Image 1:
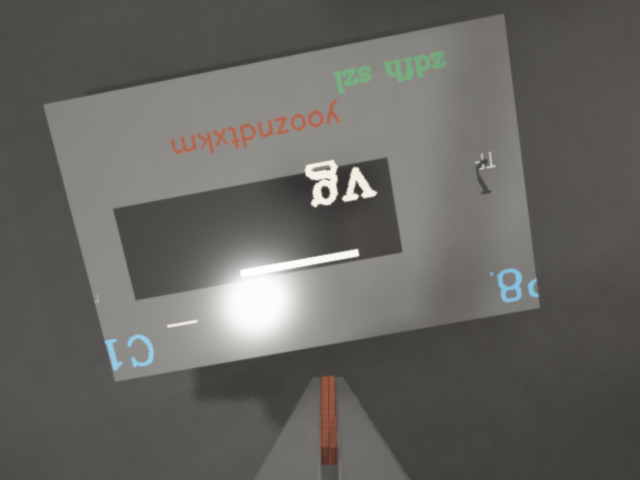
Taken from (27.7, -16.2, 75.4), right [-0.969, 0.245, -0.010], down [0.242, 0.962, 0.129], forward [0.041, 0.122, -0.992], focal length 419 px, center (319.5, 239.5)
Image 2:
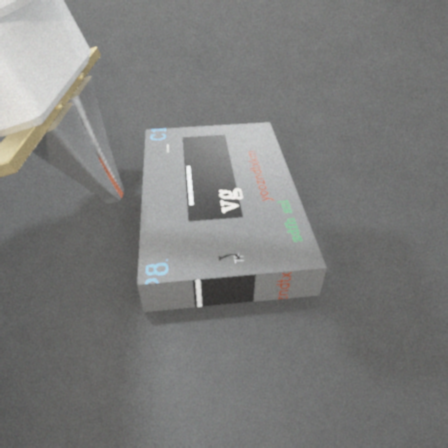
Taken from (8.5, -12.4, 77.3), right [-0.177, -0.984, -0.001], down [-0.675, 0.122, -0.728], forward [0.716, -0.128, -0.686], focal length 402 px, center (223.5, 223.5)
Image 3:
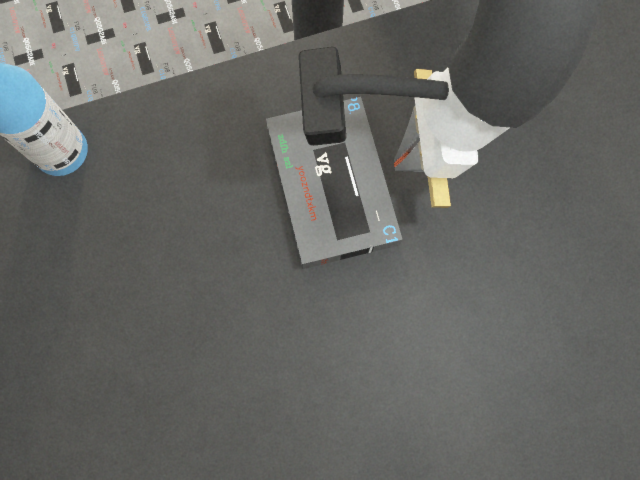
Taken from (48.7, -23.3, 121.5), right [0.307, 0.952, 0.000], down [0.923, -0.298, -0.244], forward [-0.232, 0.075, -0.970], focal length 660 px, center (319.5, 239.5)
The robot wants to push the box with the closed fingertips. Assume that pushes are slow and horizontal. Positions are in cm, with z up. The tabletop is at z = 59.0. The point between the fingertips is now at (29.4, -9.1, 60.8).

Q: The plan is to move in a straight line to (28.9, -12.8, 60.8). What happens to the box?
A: It slides along with almost no turn.

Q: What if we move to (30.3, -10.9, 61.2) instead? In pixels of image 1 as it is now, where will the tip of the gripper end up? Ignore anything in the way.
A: (291, 350)

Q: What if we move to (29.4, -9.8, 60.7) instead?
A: (323, 367)
